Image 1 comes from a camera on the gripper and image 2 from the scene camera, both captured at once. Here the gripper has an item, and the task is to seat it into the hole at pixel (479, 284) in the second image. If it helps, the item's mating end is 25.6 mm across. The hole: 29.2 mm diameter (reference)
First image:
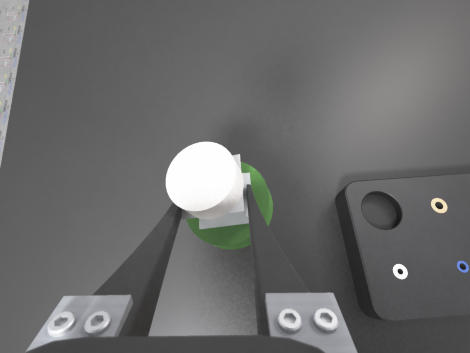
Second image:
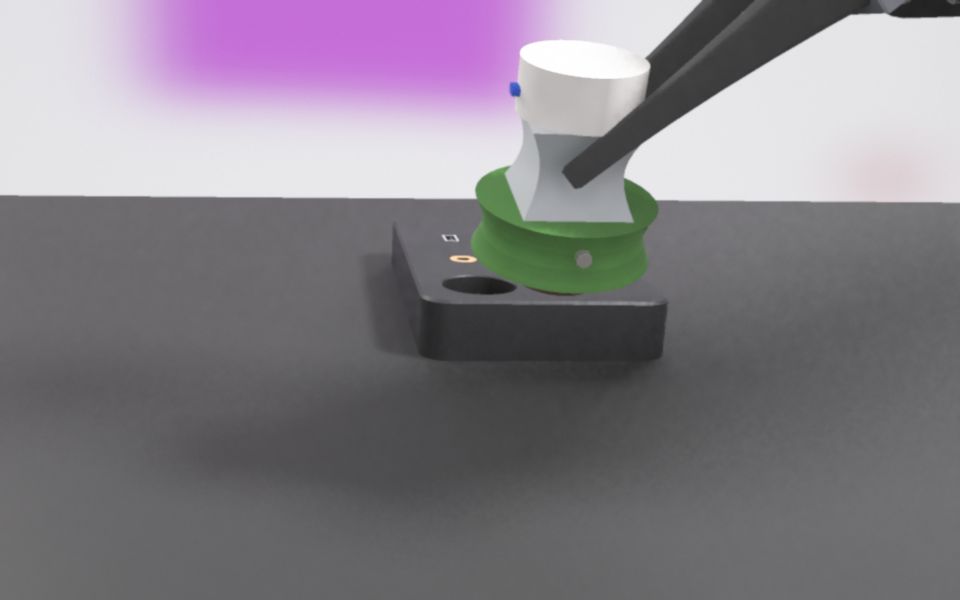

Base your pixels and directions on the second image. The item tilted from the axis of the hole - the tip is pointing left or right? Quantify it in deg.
2° left

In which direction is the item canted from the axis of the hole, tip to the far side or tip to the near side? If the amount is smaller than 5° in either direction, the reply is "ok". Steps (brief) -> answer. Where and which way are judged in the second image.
If it were straight, the item would be seen about 76° from end-on
It's seen about 62° from end-on
Its tail end leans 76 - 62 = 14° to the near side, so its tip points to the far side
Final answer: Far side

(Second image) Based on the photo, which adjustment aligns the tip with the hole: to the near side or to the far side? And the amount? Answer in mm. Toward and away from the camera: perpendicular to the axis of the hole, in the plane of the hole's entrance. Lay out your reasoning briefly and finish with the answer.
The second image: tip at (556, 273), hole at (479, 284)
The first image: tip at (235, 211), hole at (381, 209)
Let g be the gap along the axis, d the offset away from the second image's camera, and s the offset to the right in the second image
s ≈ 24.5 mm
In the second image it looks 4.1 mm out along the axis: 0.97 g + 0.25 d - 0.01 s = 4.1
In the first image it looks -40.2 mm across the axis (down is positive): 0.57 d + 0.82 s = -40.2
Solving: g = 31.7 mm, d = -105.8 mm
Final answer: 105.8 mm to the far side
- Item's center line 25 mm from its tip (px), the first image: (223, 199)
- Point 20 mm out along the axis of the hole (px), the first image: (396, 201)
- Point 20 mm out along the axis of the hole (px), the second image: (481, 234)
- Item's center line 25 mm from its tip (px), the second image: (567, 189)
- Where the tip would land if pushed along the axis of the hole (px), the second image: (547, 383)
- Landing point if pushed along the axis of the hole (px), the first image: (236, 223)
